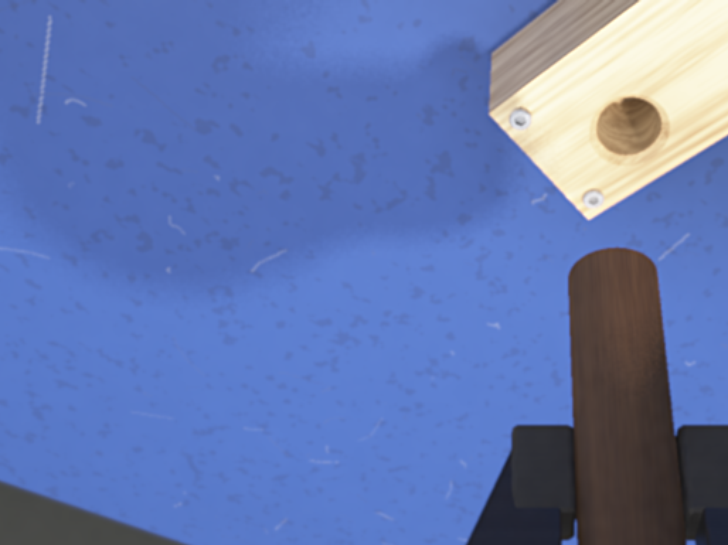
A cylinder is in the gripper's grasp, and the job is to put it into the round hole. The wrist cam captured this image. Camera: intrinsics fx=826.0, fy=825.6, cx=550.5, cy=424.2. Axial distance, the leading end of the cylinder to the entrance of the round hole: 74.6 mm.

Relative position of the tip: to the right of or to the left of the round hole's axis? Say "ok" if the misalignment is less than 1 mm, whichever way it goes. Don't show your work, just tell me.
left
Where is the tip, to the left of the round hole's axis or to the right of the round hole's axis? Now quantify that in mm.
left, 7 mm
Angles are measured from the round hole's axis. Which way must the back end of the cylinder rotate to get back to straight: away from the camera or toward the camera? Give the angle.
Toward the camera, 6°
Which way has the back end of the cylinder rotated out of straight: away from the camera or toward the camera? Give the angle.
Away from the camera, 6°
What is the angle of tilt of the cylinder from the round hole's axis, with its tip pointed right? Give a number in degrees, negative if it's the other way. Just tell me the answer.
1
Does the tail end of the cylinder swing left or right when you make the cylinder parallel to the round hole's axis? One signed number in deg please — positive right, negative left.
1
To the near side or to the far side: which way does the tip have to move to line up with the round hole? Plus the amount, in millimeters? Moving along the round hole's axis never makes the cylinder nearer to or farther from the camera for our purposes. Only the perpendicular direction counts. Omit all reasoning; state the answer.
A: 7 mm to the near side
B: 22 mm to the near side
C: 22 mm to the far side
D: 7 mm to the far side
C
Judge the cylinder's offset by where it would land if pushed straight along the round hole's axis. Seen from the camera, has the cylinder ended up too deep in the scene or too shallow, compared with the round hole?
Too shallow
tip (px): (612, 278)
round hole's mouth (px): (629, 131)
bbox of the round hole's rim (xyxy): [596, 101, 662, 159]
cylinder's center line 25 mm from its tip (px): (621, 397)
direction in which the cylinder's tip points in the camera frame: [-0.02, -0.86, 0.51]
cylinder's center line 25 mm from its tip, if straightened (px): (622, 387)
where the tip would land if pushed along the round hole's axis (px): (592, 53)
